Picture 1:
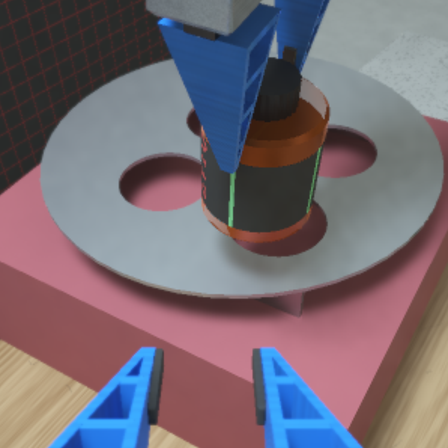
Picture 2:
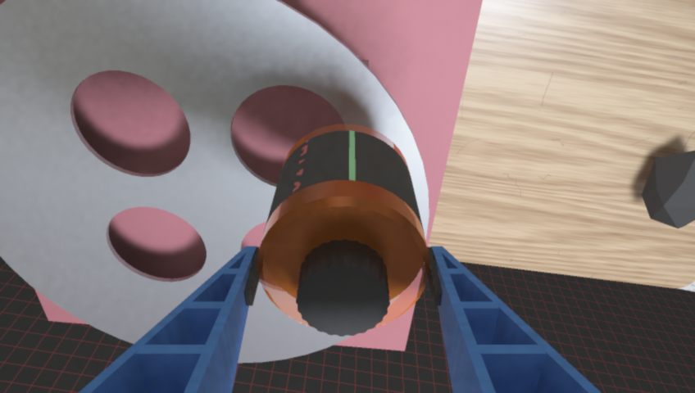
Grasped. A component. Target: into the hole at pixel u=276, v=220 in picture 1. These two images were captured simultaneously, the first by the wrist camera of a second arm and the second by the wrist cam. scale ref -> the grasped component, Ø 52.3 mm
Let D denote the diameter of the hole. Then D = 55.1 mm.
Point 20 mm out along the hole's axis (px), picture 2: (282, 163)

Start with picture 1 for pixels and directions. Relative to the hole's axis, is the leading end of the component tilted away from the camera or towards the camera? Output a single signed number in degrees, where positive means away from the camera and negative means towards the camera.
4.2

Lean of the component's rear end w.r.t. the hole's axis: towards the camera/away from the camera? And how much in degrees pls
4.2° towards
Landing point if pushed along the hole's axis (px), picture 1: (255, 253)
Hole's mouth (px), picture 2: (289, 141)

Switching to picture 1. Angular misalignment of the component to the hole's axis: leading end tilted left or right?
Left
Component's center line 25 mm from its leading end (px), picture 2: (344, 215)
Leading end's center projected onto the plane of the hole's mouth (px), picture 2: (349, 142)
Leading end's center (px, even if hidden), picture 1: (256, 204)
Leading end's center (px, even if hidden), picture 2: (345, 182)
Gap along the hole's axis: 33.5 mm
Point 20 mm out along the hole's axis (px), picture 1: (277, 192)

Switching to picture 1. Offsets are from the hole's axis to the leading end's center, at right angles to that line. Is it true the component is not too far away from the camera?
Yes

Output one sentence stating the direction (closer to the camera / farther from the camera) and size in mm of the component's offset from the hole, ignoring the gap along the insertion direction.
The component is 25.9 mm closer to the camera.
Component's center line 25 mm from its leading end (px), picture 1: (259, 164)

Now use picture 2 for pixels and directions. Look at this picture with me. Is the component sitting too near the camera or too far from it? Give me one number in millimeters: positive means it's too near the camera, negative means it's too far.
+6.0 mm

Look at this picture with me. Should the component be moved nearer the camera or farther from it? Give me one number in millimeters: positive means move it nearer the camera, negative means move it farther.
-6.0 mm
